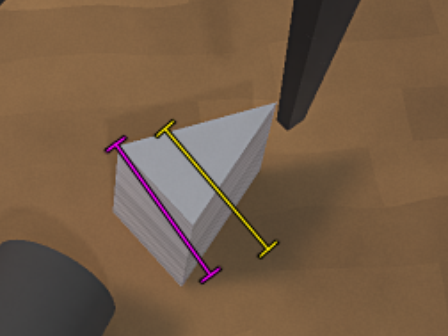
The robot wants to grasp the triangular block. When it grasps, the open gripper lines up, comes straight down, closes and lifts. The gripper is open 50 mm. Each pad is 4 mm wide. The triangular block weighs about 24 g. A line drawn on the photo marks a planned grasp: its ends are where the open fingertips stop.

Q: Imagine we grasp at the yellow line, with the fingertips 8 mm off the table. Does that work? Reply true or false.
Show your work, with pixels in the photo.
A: Open fingertips: (165, 128) and (268, 249)
Way in: clear.
The fingers overlap it by 29 mm from their tips.
Width at the pads: 16 mm
Once gripped, the pads press on it about 20° from head-on.
Weight: about 24 g
Center of mass: (190, 190), 11 mm horizontally from the middle of where it's gripped
The pads can hold that.
Answer: true
